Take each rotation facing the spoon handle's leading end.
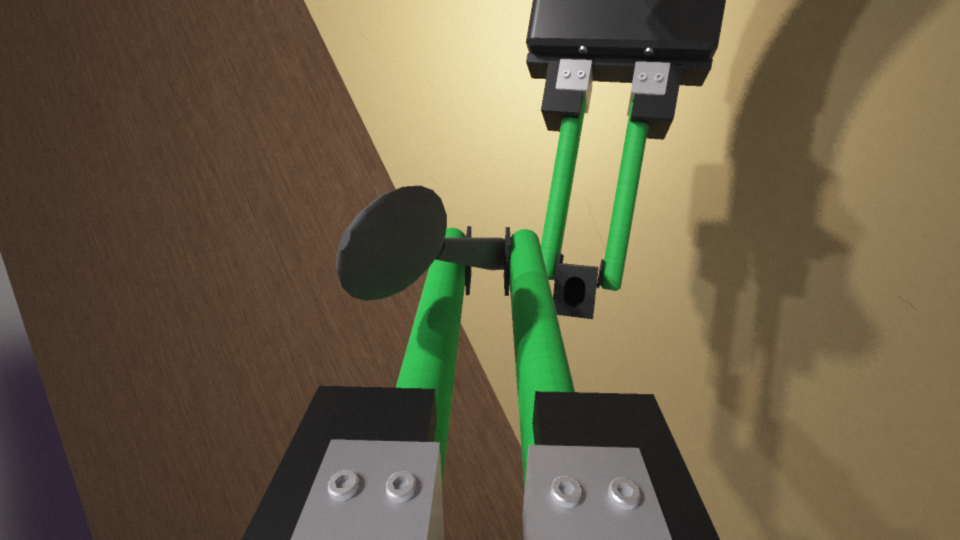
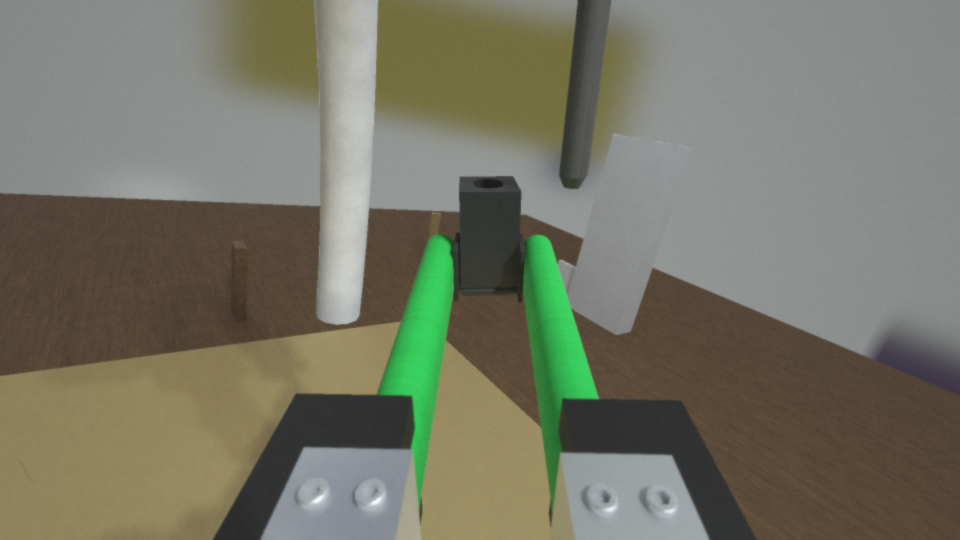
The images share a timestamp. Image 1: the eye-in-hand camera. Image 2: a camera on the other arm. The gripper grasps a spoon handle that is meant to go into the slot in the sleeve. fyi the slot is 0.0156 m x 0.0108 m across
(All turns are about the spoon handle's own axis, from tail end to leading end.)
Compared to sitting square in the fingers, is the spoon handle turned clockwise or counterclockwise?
Counterclockwise
